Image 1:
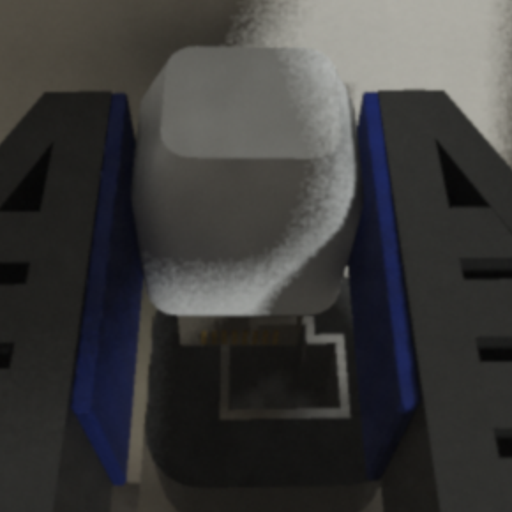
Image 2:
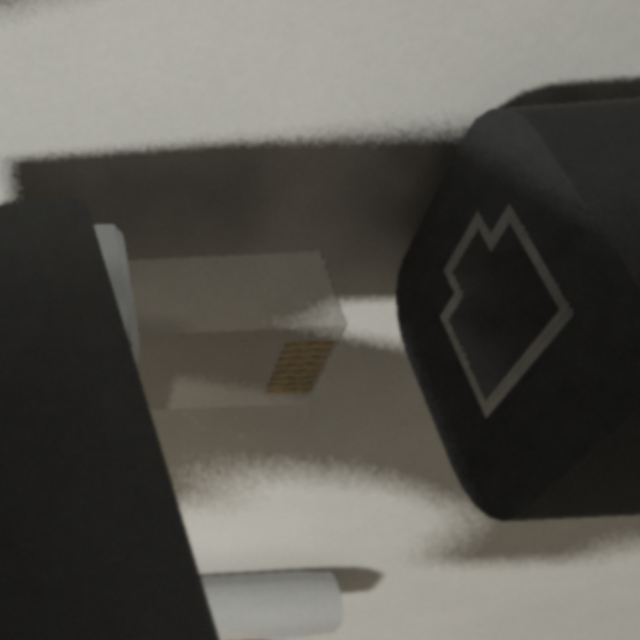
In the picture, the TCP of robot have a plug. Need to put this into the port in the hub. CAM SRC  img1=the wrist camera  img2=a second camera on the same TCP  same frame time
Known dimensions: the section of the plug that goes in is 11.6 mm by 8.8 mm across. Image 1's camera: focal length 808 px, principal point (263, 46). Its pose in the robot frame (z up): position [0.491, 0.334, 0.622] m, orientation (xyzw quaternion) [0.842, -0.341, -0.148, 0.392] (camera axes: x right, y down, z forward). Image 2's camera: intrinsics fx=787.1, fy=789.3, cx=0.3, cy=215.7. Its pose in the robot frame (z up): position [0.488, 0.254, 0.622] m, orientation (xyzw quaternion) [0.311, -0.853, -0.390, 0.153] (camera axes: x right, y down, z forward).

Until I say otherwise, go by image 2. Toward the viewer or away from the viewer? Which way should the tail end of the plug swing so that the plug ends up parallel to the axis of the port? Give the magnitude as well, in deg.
away, 1°

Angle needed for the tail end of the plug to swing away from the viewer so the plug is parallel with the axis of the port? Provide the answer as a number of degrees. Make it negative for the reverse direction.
1

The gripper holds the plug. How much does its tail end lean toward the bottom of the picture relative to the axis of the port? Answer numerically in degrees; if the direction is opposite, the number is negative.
-1

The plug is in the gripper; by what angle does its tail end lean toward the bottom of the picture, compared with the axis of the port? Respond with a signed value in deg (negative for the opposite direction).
-1

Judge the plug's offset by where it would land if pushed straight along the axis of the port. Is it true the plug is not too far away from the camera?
No
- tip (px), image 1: (239, 313)
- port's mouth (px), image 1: (283, 375)
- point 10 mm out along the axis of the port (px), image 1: (287, 342)
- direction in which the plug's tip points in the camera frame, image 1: [-0.04, 0.65, 0.76]
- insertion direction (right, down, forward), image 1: [-0.01, 0.65, 0.76]
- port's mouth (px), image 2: (497, 315)
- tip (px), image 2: (315, 329)
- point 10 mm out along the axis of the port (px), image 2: (353, 324)
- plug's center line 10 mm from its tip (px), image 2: (187, 335)
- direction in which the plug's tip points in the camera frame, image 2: [1.00, -0.05, -0.03]
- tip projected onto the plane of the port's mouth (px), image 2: (459, 321)
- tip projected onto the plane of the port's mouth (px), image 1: (240, 352)

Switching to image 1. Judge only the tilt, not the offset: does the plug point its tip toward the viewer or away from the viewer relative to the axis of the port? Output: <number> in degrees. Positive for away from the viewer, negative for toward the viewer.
0
